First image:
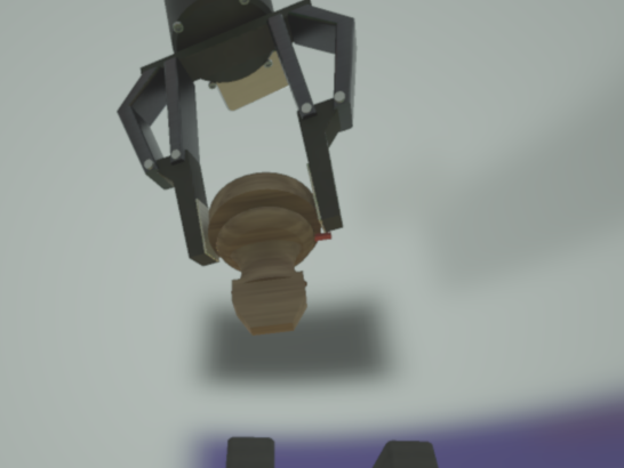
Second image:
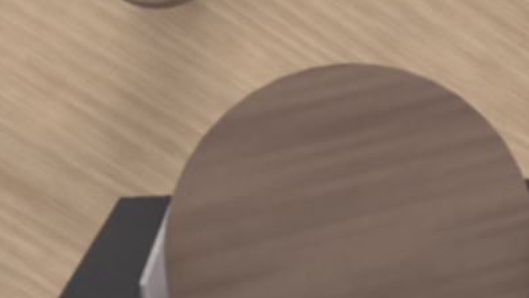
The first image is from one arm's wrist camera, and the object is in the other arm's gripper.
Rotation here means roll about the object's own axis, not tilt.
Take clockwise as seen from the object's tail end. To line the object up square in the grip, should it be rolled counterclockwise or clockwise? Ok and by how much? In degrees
11° clockwise
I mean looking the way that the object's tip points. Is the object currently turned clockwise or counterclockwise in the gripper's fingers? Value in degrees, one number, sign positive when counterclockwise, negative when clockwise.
+11
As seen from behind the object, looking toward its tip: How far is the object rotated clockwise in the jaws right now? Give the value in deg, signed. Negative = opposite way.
-11
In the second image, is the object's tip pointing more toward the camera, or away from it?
Away
